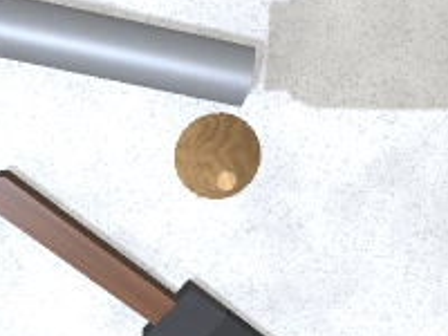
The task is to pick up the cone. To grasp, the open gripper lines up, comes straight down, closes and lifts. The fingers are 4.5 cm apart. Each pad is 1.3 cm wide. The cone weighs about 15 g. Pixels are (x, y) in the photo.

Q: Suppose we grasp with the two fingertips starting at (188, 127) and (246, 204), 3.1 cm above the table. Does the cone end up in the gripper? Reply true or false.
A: true
